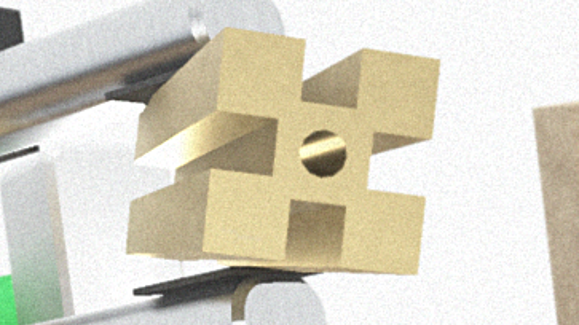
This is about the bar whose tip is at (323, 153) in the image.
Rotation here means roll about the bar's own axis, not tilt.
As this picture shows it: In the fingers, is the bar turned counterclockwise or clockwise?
clockwise
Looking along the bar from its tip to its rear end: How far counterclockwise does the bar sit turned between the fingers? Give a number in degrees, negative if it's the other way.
-13
